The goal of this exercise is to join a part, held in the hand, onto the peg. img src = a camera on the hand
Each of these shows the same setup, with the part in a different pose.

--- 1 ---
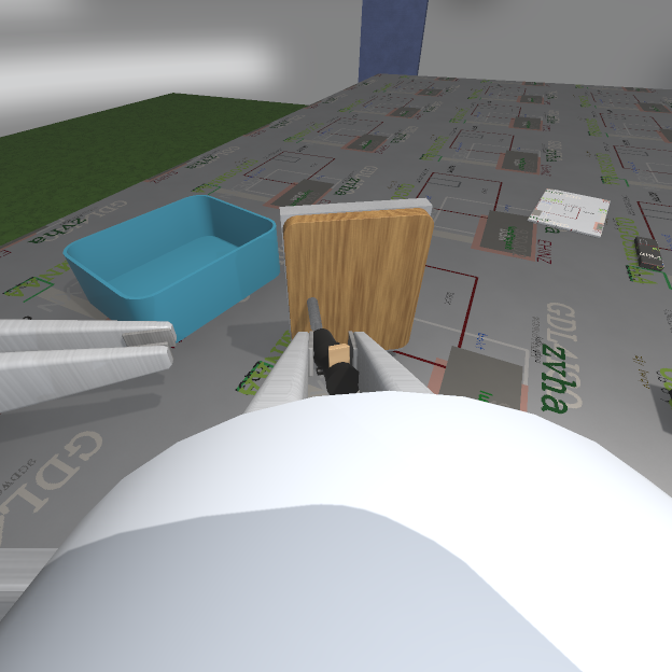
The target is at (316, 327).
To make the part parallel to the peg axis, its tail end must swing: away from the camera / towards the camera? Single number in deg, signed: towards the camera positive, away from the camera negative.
-14

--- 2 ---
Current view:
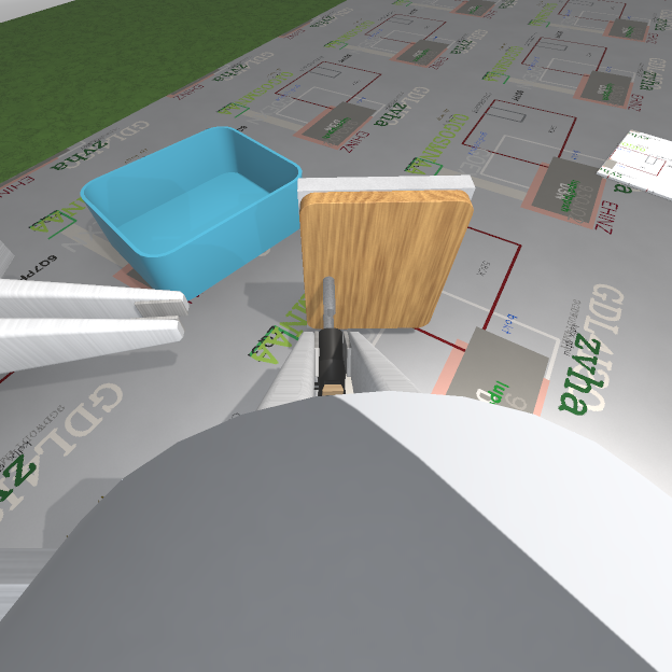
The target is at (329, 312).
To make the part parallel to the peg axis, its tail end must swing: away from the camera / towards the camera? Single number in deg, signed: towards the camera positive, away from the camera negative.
10

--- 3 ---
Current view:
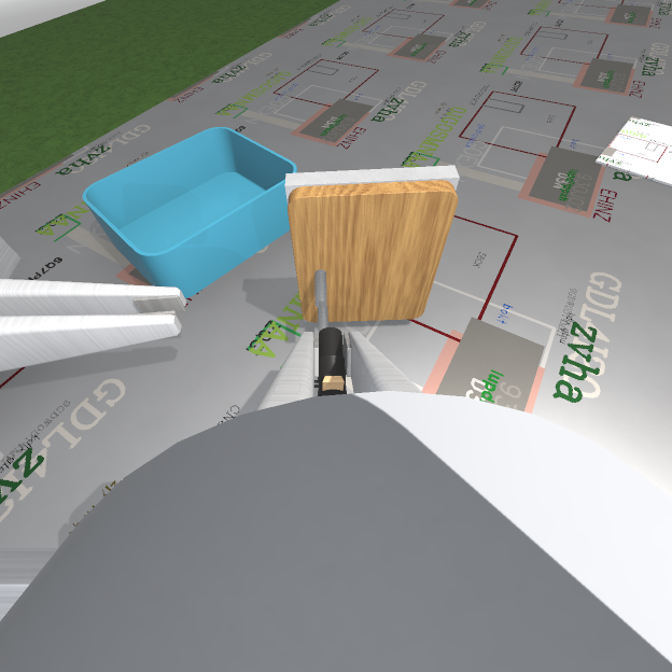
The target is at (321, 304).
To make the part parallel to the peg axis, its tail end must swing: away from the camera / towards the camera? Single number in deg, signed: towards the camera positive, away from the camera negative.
0

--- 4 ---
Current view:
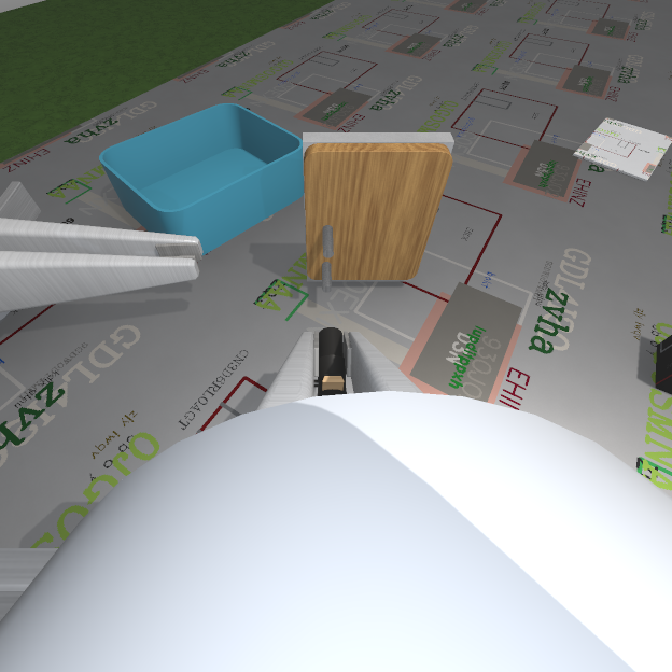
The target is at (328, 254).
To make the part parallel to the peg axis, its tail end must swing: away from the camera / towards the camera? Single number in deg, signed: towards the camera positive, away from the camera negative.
0

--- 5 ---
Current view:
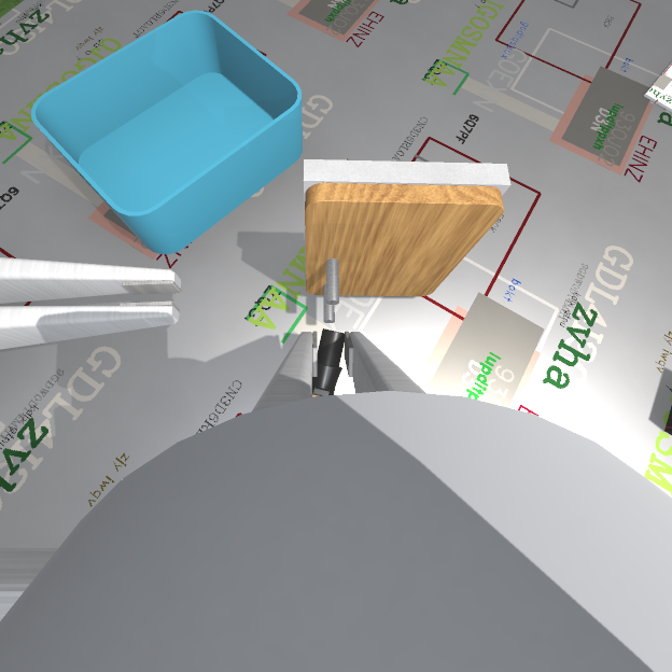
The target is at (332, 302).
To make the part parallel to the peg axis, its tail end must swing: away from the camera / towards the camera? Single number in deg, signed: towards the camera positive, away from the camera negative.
16

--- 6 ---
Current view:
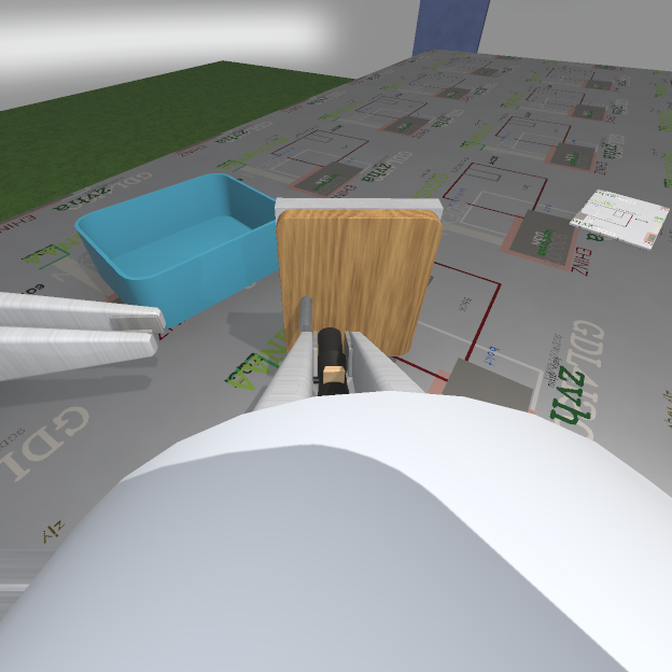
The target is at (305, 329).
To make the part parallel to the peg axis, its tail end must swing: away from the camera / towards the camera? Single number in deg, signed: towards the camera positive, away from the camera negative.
0

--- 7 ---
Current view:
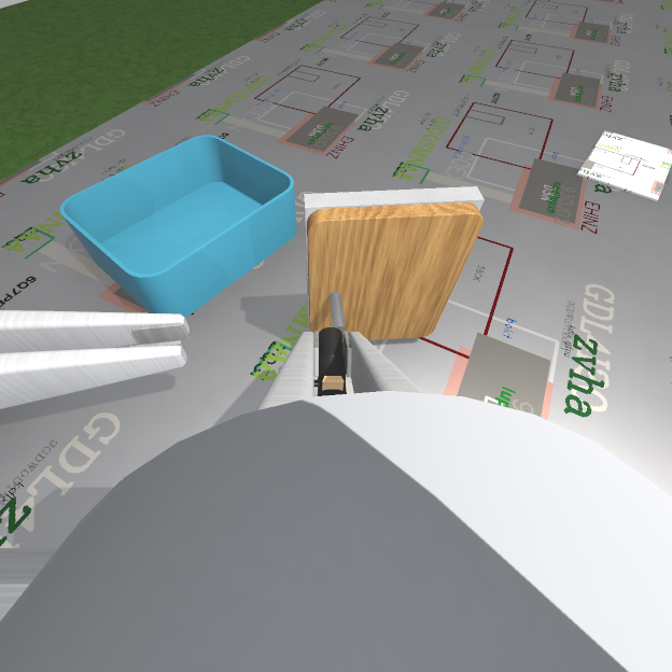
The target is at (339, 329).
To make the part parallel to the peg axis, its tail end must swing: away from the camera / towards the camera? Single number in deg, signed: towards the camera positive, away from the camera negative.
0

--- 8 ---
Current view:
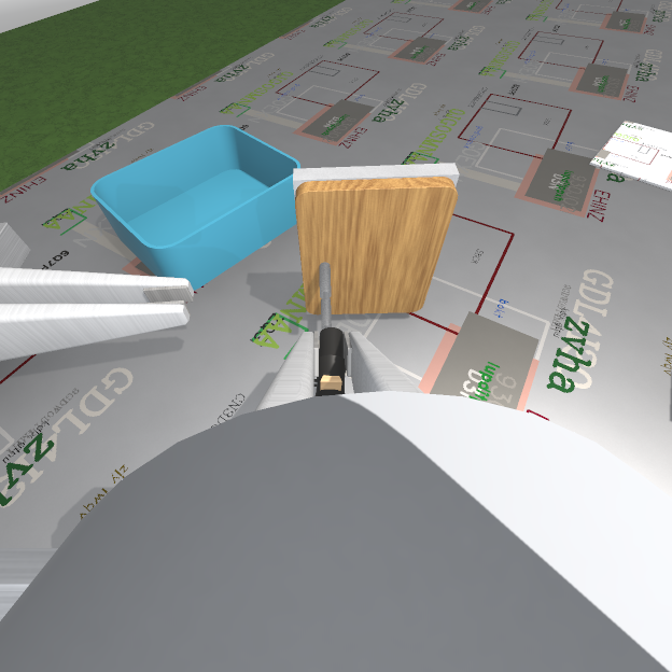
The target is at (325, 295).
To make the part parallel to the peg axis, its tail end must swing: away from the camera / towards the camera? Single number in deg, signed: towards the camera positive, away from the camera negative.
0
